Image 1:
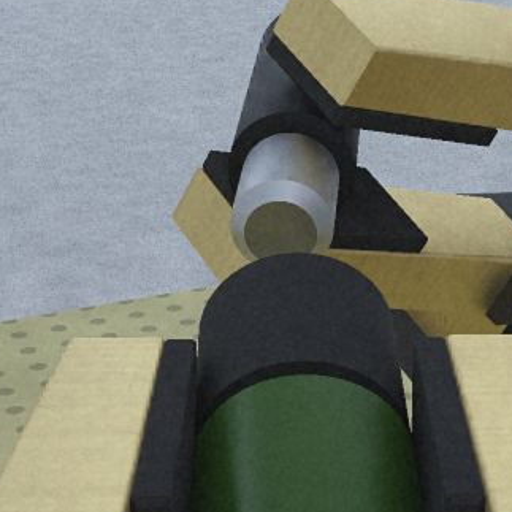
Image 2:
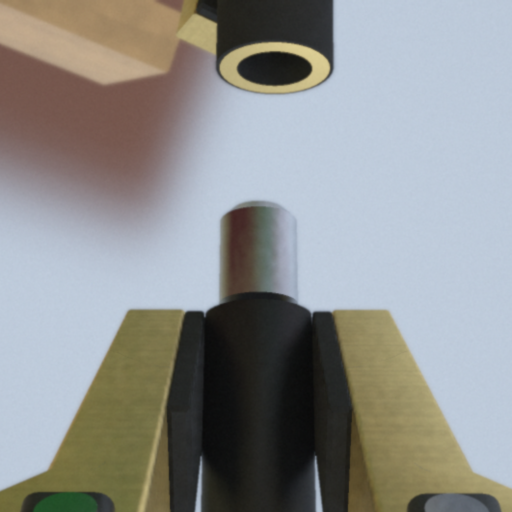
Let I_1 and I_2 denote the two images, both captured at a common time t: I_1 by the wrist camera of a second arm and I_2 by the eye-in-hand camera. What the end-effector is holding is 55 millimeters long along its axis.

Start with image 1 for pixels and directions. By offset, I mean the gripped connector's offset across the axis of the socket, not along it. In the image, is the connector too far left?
Yes

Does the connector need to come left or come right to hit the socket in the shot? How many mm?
Right, 0.9 mm

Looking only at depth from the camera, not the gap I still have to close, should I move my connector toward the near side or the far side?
Toward the near side.

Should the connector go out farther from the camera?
No

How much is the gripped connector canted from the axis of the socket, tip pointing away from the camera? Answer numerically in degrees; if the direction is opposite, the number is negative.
-3

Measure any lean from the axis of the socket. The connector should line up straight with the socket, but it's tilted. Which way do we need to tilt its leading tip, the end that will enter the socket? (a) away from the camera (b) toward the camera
a
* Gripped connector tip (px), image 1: (280, 234)
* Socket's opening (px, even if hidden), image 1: (296, 337)
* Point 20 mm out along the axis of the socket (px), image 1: (289, 218)
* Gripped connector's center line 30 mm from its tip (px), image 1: (302, 111)
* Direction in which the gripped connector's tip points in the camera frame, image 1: [-0.07, 0.45, -0.89]
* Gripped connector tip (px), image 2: (258, 211)
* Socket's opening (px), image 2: (274, 69)
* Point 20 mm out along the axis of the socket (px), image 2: (273, 211)
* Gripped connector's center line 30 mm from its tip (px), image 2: (258, 447)
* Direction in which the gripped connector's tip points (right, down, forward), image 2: [0.00, -0.93, 0.36]
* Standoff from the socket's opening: 20.1 mm
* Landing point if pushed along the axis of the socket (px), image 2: (260, 68)
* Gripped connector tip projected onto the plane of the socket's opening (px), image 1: (285, 354)

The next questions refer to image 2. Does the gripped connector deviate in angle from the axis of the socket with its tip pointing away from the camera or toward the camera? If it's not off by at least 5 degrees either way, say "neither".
Away

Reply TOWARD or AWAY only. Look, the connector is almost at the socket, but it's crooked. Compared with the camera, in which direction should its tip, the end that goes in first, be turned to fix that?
TOWARD
